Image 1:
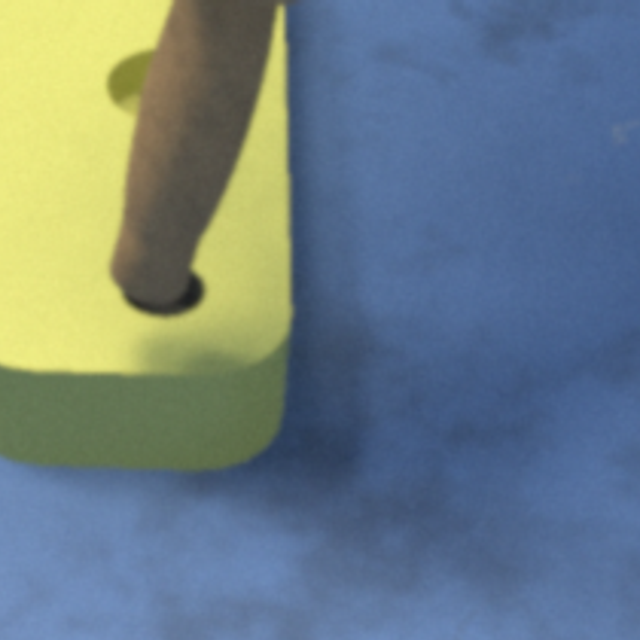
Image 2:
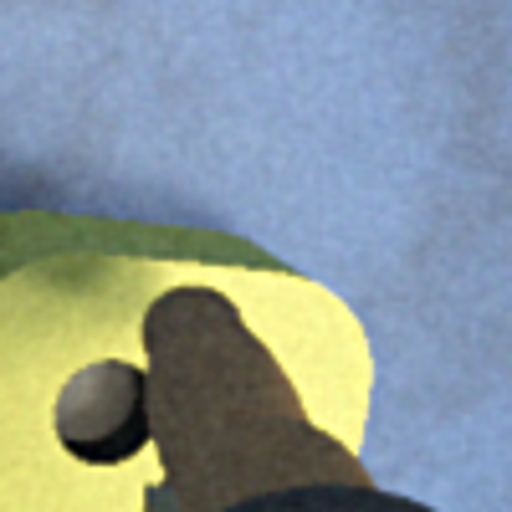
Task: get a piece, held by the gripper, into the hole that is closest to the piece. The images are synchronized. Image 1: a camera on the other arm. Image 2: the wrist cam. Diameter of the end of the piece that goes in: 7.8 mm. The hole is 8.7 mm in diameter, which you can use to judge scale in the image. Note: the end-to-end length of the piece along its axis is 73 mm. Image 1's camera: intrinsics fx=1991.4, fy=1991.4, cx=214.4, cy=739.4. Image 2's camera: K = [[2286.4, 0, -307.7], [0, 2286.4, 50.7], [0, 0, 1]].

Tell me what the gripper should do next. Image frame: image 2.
Swing the piece's back end 13.7 deg right and 2.4 deg up in the image, pivoting on its tip. Shift the piece 3.0 mm left and 9.7 mm down in the image. Then slide it straight in.
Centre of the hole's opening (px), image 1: x=163, y=289
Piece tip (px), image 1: x=146, y=279
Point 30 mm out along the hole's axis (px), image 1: x=167, y=35
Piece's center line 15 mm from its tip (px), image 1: x=185, y=148
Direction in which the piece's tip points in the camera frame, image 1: [-0.26, 0.64, 0.72]
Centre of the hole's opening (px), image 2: x=107, y=413
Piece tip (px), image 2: x=192, y=331
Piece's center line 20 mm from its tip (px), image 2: x=231, y=433
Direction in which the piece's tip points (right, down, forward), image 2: [0.08, -0.22, 0.97]
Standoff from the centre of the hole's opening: 9.6 mm
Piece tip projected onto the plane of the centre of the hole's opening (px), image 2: x=147, y=294
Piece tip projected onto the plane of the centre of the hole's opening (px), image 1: x=146, y=353
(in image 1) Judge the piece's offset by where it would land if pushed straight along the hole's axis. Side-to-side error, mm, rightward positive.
-1.7 mm
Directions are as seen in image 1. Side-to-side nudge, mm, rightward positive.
1.7 mm
